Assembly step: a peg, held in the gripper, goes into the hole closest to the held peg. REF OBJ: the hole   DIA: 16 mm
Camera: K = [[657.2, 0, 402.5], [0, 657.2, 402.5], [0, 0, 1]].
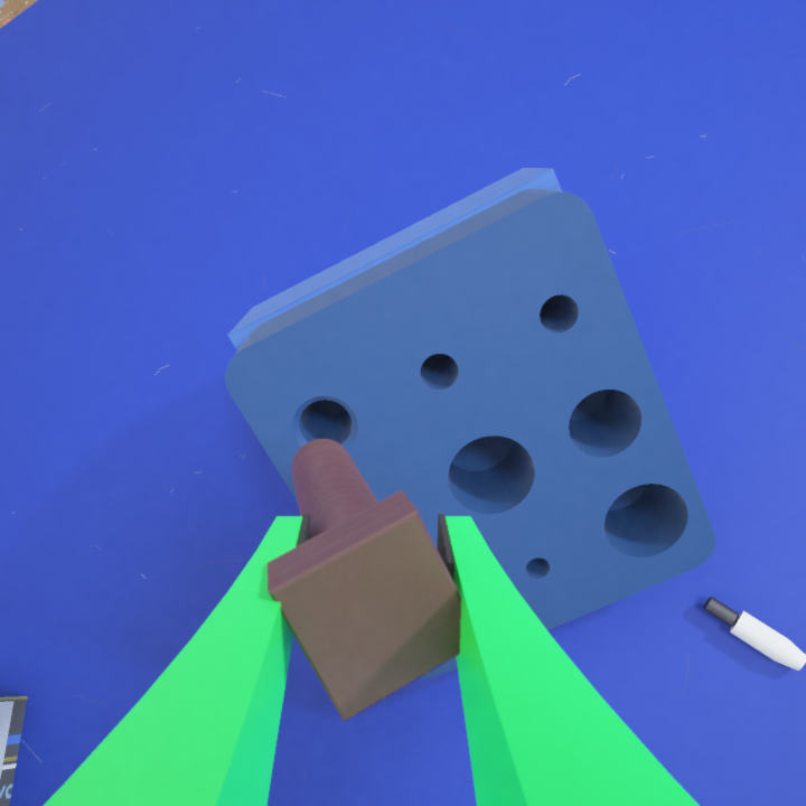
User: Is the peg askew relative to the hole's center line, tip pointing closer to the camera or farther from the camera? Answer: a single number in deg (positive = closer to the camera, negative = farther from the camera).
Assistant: -13
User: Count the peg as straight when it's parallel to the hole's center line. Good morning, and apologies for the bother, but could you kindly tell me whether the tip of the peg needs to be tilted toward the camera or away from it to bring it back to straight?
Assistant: Toward
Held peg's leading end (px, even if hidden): (321, 467)
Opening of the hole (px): (325, 426)
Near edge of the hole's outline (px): (330, 402)
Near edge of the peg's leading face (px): (325, 443)
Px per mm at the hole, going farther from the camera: 3.1
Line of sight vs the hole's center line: 22 deg
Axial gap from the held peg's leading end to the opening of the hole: 28.5 mm
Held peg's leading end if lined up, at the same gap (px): (316, 467)
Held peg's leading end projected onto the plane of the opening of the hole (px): (329, 426)
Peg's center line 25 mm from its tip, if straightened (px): (312, 514)
